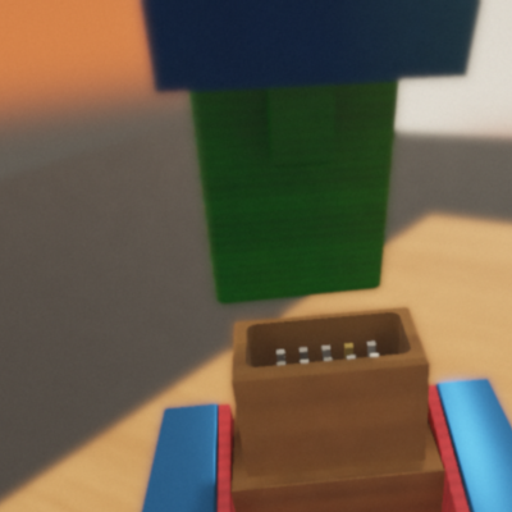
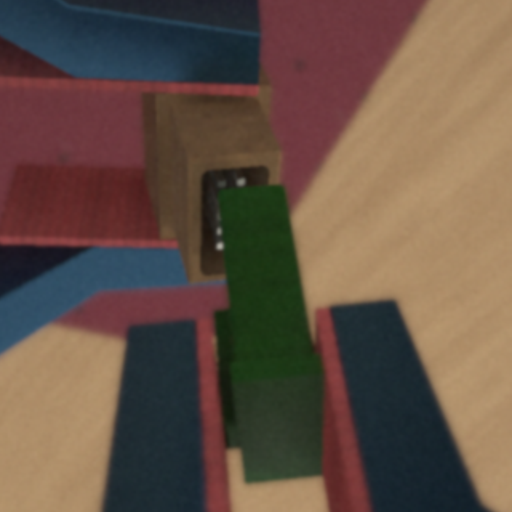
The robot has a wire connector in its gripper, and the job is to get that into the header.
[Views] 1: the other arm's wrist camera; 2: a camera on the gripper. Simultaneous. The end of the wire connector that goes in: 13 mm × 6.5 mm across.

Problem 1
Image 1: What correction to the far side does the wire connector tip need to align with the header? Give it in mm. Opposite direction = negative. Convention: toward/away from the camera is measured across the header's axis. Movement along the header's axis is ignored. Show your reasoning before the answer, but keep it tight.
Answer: Image 1: tip at (294, 276), header at (325, 338)
Image 2: tip at (254, 237), header at (233, 223)
Let g be the gap along the axis, d the offset away from image 1's camera, and s the offset to the right in image 1
s ≈ -2.2 mm
In image 1 it looks 5.1 mm out along the axis: 0.86 g + 0.5 d + 0.01 s = 5.1
In image 2 it looks 1.5 mm across the axis (right is positive): 0.94 d - 0.34 s = 1.5
Solving: g = 5.5 mm, d = 0.8 mm
Answer: -0.8
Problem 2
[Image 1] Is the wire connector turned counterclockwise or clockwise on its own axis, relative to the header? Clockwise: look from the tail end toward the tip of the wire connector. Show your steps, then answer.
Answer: Across its tip, its midline runs from (213, 283) to (372, 268)
Matched to the header, that would run from (213, 278) to (374, 273)
So it's rolled about 7° counterclockwise
Answer: Counterclockwise
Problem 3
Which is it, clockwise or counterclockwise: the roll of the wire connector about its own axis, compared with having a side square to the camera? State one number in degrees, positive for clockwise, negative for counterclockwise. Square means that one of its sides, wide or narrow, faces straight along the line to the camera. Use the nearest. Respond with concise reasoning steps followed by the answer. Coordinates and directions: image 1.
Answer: Across its tip, its midline runs from (213, 283) to (372, 268)
Square to the camera, that would run from (213, 276) to (375, 275)
So it's rolled about 9° counterclockwise
Answer: -9
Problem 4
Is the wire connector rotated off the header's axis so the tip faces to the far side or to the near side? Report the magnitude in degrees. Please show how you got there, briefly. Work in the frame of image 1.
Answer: If it were straight, the wire connector would be seen about 65° from end-on
It's seen about 57° from end-on
Its tail end leans 65 - 57 = 8° to the near side, so its tip points to the far side
Answer: 8° to the far side
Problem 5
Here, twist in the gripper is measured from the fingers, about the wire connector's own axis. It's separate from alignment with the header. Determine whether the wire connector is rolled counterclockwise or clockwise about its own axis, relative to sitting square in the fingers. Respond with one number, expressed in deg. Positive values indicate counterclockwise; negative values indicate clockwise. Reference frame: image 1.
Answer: 0
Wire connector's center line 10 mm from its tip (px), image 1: (291, 150)
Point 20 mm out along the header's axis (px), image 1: (308, 68)
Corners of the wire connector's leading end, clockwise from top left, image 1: (209, 261), (363, 247), (382, 291), (217, 308)
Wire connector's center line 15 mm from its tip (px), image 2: (269, 350)
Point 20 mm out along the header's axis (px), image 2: (281, 356)
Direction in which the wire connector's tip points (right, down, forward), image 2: [-0.09, -0.78, 0.62]
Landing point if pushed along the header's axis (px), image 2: (242, 205)
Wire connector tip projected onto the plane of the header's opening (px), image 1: (300, 335)
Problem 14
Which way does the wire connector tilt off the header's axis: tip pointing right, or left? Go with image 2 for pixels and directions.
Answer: Right
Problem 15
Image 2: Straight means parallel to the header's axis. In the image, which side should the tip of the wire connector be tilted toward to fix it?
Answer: Left
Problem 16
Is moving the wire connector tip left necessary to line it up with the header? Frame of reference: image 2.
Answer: Yes
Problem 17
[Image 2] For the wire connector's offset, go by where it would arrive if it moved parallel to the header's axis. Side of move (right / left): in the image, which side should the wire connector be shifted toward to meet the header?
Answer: Left
